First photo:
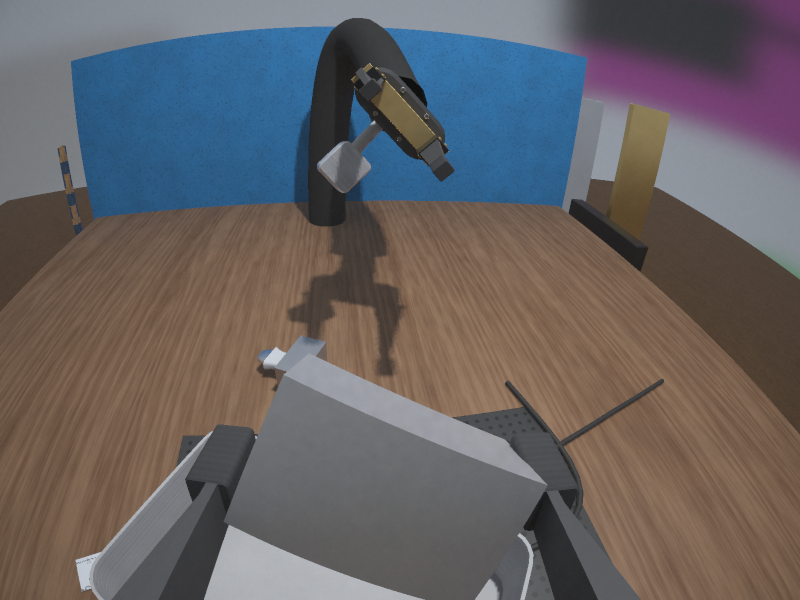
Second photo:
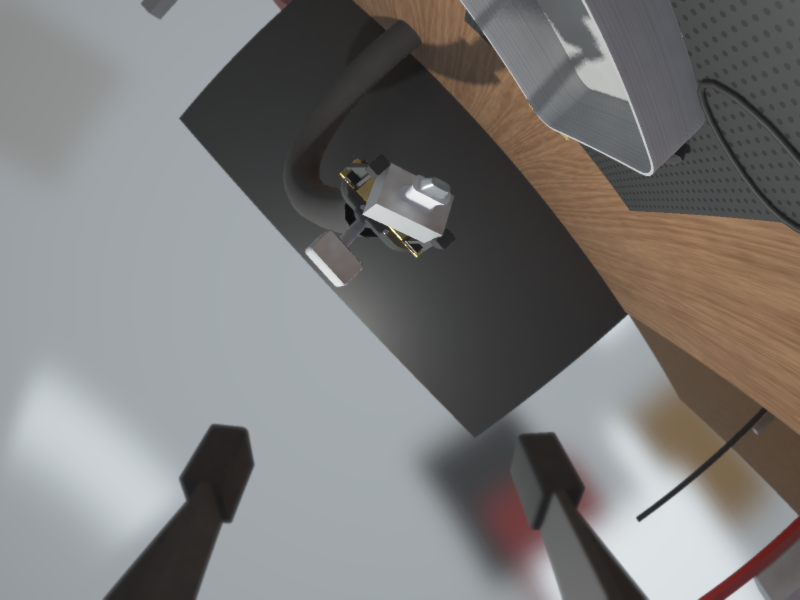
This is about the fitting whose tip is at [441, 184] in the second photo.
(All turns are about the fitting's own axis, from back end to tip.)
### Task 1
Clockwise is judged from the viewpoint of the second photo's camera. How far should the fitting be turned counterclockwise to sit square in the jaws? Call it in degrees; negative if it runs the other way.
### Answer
-24
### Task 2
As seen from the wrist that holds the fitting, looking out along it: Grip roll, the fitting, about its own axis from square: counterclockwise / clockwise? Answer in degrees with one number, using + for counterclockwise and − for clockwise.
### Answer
-24
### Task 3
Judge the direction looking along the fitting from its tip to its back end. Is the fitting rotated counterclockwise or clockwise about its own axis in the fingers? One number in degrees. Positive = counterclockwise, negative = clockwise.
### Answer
+24
